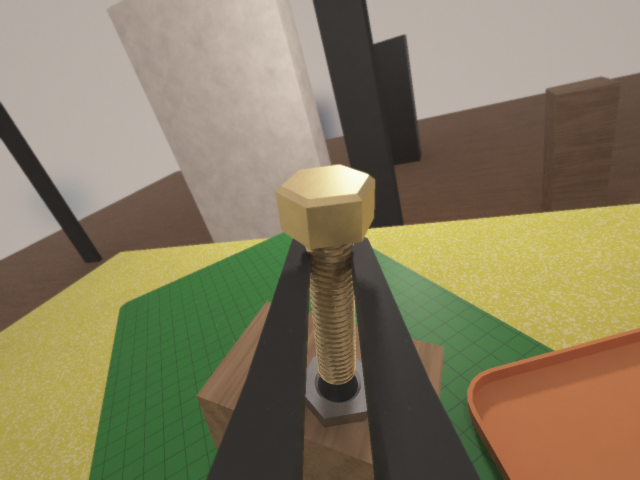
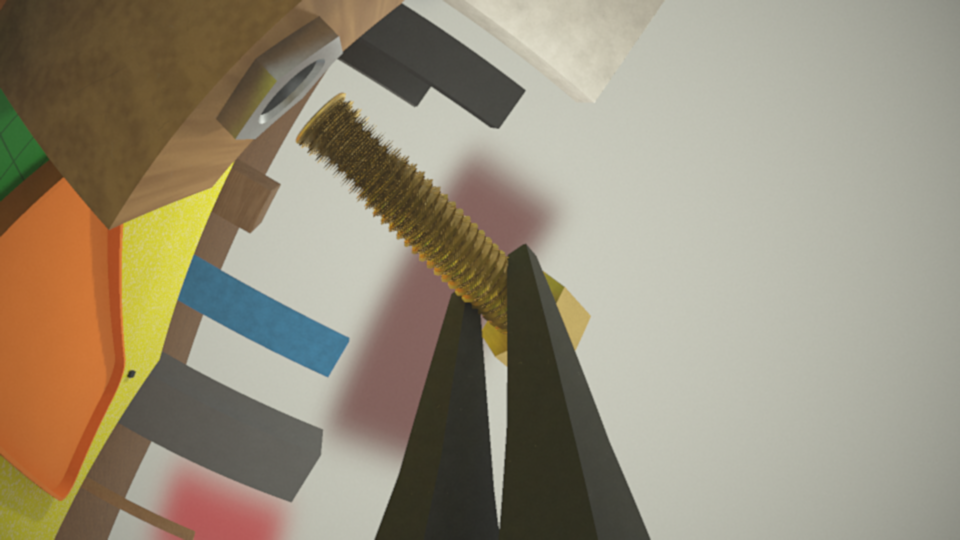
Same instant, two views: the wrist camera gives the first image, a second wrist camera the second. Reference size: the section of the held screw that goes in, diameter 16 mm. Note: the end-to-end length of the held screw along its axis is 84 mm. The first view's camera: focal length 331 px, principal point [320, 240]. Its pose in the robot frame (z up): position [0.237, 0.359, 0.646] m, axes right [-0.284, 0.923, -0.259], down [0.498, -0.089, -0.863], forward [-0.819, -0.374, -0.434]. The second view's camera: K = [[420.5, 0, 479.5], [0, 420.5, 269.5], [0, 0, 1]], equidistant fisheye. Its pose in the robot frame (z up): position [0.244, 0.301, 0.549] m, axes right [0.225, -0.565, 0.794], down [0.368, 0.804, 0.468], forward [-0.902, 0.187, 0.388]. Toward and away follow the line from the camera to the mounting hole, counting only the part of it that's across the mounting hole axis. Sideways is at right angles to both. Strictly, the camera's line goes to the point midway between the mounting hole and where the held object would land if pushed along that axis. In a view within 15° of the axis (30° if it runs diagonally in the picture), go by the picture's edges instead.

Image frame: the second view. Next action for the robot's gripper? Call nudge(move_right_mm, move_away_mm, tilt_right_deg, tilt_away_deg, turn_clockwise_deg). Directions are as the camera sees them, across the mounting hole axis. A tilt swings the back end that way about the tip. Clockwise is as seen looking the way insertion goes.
nudge(-0.4, 0.1, -2, 1, 0)

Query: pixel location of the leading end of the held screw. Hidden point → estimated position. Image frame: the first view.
[337, 368]

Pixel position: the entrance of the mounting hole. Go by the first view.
[337, 381]

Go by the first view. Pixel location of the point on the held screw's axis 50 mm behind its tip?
[331, 274]

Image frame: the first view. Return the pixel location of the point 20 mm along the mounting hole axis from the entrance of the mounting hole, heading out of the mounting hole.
[337, 350]

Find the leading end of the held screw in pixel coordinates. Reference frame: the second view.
[318, 116]

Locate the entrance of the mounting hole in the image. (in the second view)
[291, 91]

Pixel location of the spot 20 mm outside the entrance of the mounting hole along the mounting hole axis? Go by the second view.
[351, 152]

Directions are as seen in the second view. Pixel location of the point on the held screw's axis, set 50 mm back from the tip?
[469, 262]

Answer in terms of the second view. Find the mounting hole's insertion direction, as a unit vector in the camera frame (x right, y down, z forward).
[-0.64, -0.66, -0.40]

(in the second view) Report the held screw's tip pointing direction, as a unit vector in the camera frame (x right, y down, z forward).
[-0.66, -0.64, -0.38]

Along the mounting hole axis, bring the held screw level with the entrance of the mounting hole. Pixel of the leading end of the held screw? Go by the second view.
[293, 89]

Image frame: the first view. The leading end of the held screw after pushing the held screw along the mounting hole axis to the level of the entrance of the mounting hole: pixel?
[337, 381]
